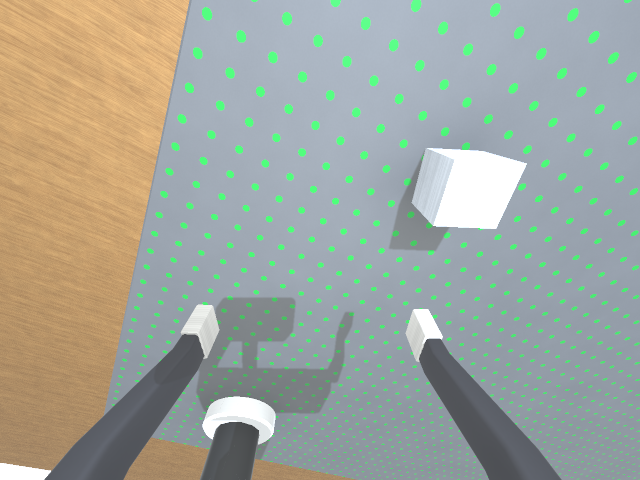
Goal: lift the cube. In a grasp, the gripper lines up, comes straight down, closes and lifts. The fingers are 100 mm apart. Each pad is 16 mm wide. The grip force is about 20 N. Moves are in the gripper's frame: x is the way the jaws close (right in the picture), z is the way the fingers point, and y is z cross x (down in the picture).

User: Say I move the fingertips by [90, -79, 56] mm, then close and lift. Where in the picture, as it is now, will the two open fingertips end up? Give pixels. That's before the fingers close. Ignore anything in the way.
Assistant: [389, 144] and [564, 150]

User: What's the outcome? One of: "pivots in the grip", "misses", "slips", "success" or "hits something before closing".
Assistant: success

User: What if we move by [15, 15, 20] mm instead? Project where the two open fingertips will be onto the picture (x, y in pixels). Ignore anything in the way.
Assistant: [258, 310] and [417, 313]

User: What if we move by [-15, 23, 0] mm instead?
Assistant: [197, 345] and [374, 348]

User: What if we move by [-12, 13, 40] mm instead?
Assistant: [223, 285] and [368, 288]

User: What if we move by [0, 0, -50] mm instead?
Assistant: [160, 436] and [457, 439]

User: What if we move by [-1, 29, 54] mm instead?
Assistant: [248, 289] and [377, 292]

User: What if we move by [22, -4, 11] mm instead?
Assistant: [262, 298] and [443, 301]

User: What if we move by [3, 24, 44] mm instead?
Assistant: [249, 294] and [385, 296]

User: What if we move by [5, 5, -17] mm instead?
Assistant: [215, 355] and [427, 358]
